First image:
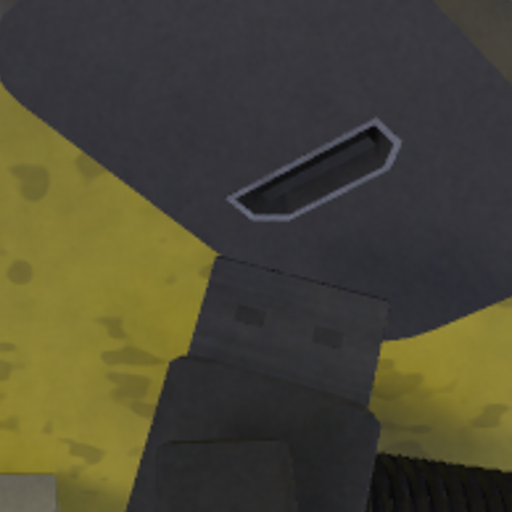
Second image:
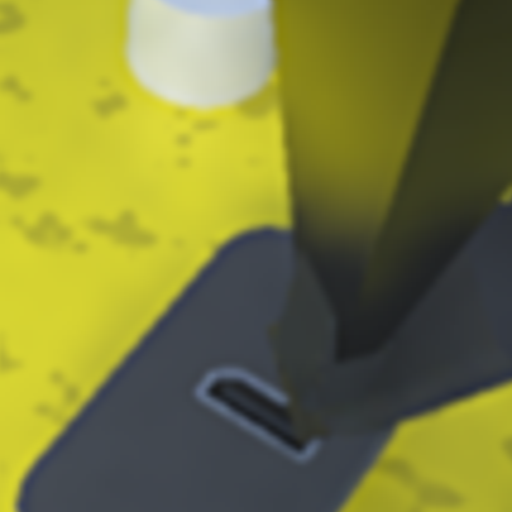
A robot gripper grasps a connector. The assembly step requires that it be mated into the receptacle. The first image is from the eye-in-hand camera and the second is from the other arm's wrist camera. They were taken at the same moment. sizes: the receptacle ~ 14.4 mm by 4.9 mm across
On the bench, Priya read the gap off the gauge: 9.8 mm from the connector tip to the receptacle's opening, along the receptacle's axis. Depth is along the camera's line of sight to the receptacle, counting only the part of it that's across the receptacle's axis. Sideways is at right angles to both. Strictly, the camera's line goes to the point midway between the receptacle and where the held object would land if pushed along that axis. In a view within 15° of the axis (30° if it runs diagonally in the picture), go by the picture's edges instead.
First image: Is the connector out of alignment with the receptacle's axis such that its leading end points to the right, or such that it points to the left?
Right
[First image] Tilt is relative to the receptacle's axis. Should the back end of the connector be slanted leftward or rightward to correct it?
It should be slanted rightward.
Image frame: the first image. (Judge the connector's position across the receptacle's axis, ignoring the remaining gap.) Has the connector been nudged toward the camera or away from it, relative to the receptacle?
Away from it
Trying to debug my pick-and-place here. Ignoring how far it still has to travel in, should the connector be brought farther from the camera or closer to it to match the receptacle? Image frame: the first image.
Closer
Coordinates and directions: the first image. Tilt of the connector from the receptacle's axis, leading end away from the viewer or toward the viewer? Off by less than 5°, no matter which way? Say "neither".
Toward
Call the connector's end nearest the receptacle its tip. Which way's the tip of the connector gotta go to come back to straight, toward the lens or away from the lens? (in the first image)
Away
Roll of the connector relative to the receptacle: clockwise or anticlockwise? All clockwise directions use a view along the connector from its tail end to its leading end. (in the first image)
Clockwise
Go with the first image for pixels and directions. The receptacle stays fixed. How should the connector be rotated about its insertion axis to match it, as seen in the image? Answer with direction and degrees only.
counterclockwise 36 degrees
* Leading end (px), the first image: (301, 285)
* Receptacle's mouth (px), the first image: (318, 177)
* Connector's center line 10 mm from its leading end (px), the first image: (271, 406)
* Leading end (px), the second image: (297, 383)
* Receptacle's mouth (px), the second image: (262, 410)
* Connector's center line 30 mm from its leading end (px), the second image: (467, 304)
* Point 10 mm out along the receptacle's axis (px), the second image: (274, 368)
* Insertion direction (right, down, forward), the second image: [0.02, 0.50, 0.87]
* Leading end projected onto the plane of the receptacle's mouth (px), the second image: (284, 424)
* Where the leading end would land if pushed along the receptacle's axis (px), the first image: (288, 192)
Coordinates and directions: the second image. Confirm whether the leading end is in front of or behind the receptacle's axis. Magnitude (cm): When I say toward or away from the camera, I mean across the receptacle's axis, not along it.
In front, 0.1 cm
